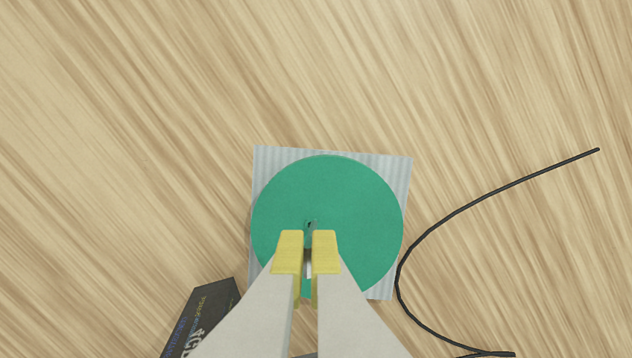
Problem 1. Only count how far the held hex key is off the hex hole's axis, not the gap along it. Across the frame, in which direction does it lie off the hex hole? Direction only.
right

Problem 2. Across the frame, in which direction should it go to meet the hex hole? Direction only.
left

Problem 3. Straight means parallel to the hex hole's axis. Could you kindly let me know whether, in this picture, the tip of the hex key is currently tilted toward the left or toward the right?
The tip is tilted toward the right.

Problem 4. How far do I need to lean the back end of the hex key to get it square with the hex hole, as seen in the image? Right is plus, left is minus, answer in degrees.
5°

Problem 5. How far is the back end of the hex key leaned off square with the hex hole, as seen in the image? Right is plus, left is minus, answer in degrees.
-5°

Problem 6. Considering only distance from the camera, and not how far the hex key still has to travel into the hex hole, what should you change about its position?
Move it farther from the camera

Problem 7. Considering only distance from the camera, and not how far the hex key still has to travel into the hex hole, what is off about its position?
It is too close to the camera

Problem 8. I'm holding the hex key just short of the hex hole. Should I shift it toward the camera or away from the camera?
I should shift it away from the camera.
